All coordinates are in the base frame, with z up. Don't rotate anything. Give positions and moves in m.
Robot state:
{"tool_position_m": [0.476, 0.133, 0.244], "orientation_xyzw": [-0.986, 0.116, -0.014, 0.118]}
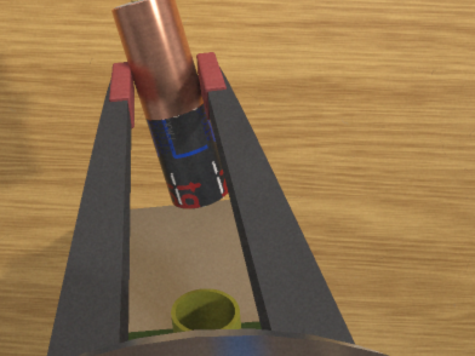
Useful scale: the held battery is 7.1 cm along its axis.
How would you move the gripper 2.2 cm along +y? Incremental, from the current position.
[0.000, 0.022, 0.000]
